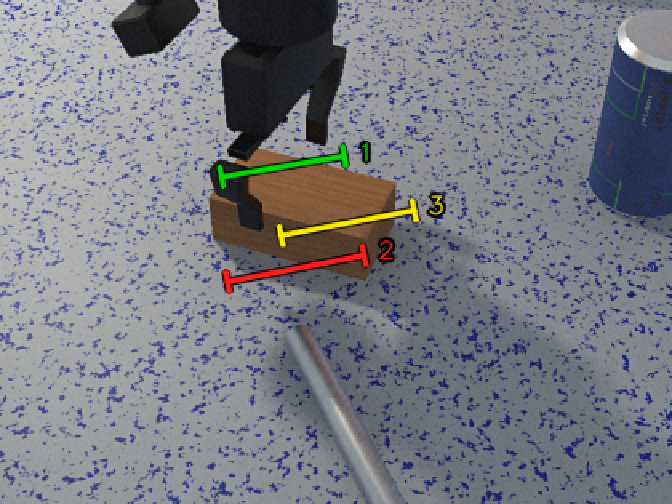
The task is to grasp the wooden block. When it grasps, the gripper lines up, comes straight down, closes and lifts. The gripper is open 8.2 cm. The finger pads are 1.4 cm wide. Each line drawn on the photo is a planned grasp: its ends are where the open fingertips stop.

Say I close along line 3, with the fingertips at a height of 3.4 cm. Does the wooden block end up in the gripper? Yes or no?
No
